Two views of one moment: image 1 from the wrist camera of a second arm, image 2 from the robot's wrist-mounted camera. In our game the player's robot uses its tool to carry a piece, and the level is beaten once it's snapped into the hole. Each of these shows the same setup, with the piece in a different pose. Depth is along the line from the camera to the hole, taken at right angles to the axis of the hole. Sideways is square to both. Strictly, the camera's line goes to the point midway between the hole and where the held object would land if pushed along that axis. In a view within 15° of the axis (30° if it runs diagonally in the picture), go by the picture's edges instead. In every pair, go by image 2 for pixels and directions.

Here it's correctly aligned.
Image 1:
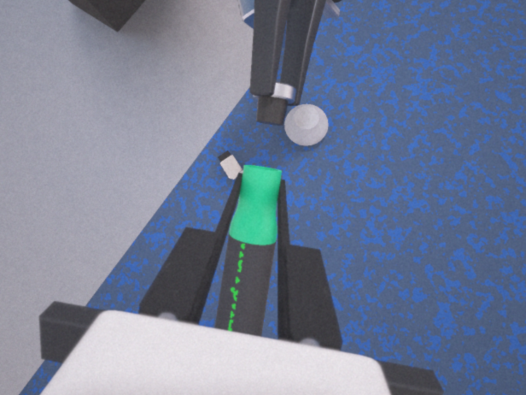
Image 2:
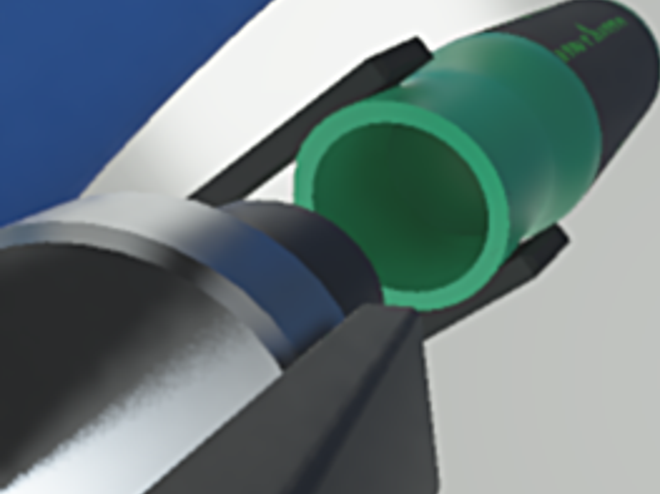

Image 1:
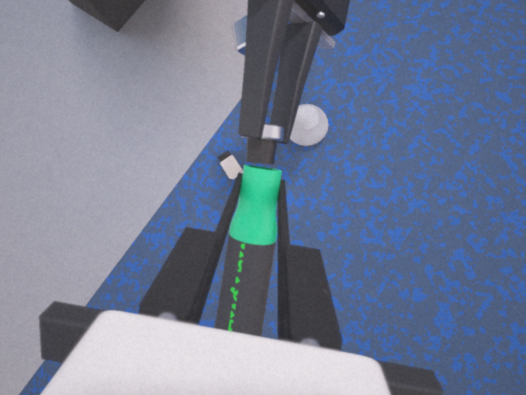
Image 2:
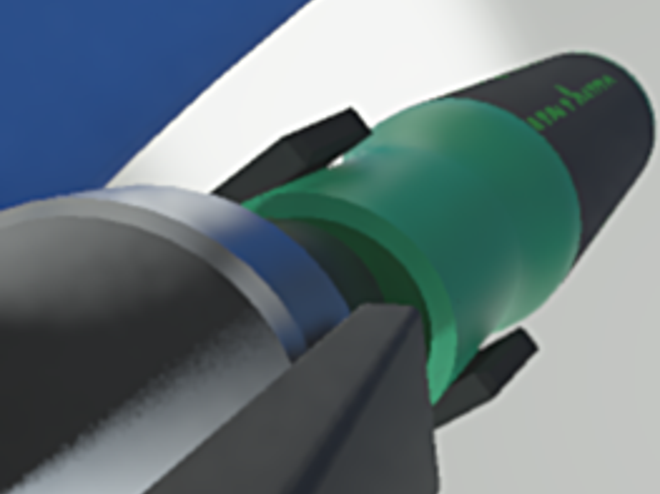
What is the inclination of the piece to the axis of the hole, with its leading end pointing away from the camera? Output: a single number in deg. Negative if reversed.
2.8
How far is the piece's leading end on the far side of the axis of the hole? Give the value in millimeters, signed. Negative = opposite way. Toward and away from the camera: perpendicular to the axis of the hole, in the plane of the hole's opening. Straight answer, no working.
0
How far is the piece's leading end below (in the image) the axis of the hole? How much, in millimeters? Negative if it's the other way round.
-2
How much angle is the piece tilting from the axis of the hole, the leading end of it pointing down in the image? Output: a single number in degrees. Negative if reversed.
3.8

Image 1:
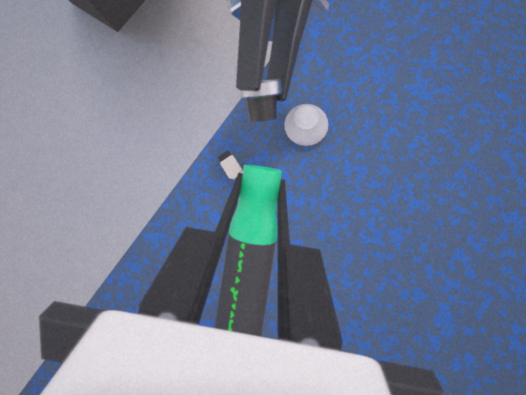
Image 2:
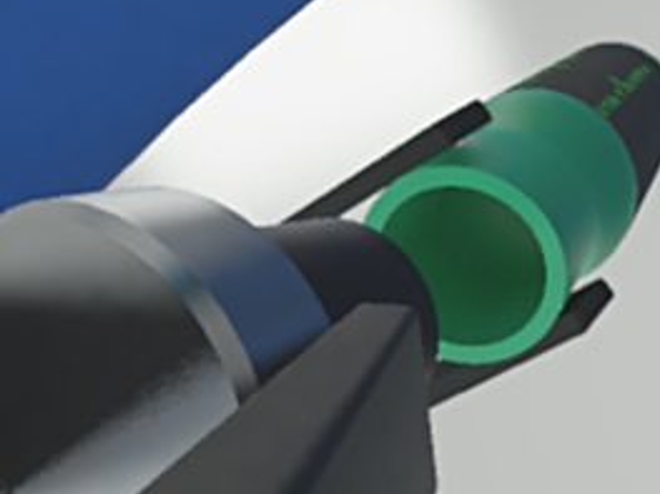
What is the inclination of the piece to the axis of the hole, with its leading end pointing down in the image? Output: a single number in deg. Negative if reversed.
5.4
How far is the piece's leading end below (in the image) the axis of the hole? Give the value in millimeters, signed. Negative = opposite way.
-5
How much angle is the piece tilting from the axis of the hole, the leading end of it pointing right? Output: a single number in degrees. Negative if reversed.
18.8

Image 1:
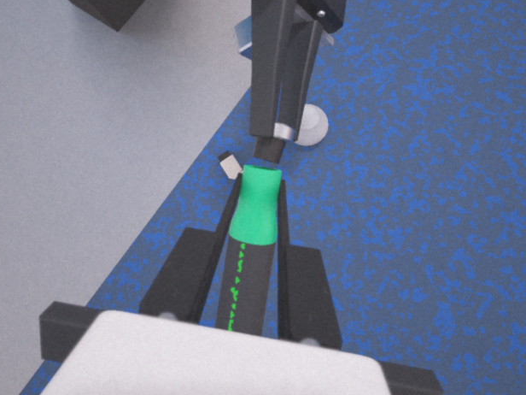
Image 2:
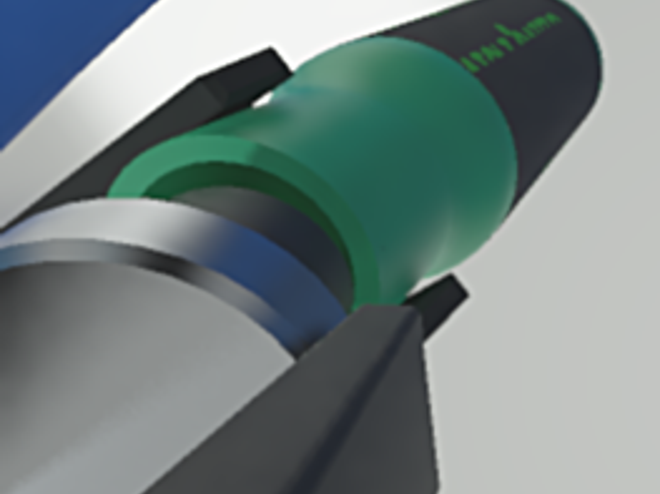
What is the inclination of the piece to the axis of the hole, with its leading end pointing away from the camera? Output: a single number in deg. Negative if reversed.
3.6
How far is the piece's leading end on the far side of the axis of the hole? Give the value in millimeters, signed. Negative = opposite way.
-2
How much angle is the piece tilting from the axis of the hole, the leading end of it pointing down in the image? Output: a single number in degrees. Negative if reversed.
-7.1

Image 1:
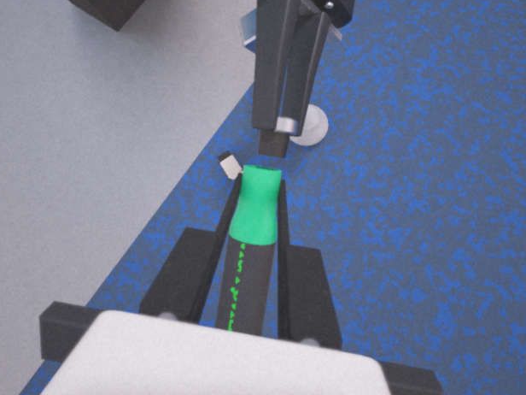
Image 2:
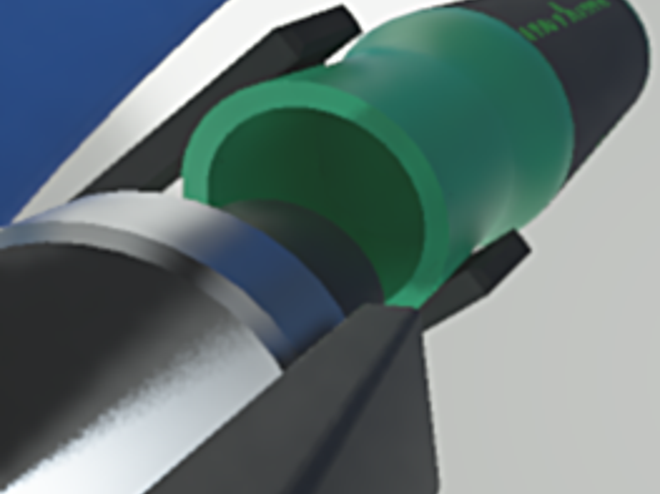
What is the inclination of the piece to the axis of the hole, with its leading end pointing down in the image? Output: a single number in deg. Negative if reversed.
0.0
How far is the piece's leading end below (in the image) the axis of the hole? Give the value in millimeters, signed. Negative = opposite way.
5
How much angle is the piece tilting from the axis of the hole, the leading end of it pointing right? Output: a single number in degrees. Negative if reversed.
0.0
